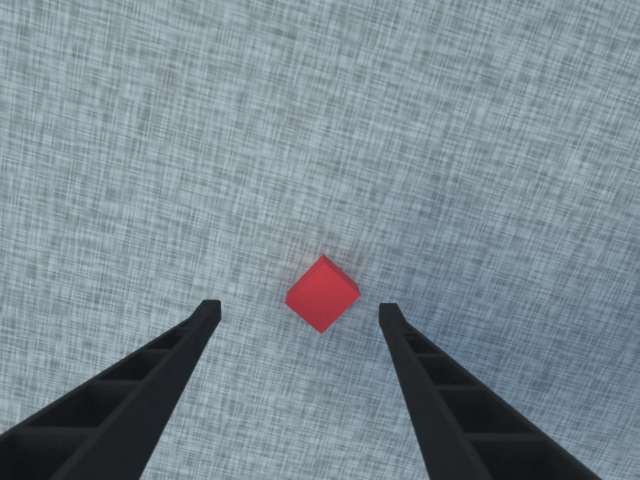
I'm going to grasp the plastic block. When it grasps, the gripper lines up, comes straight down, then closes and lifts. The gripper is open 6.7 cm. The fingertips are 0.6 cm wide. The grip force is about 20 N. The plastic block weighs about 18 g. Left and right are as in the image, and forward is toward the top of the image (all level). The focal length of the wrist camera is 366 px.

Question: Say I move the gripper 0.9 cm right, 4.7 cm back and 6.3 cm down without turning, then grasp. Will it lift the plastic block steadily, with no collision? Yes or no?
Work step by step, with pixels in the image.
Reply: Open fingertips: (266, 339) and (374, 341)
Their height above the table: 1.3 cm
Way in: clear.
Between the pads: nothing. They close 0.4 cm to the side of it.
Answer: No
